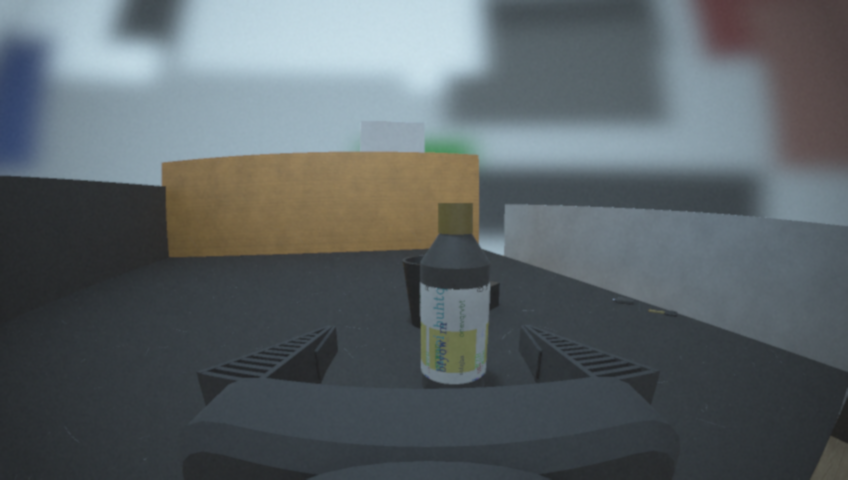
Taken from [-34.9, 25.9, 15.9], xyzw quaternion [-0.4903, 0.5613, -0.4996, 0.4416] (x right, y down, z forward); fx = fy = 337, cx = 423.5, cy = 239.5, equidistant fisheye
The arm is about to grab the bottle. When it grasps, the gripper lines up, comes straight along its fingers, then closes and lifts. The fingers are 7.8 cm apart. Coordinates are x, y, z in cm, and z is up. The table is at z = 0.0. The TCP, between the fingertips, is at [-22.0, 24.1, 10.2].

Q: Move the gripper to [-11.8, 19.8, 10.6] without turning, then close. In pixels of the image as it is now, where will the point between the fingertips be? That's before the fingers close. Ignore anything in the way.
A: [466, 275]

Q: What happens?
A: The fingers miss it, and close on air.

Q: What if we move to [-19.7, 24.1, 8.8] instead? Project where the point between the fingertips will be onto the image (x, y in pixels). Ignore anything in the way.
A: [421, 348]

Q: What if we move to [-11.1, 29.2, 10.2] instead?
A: [337, 283]
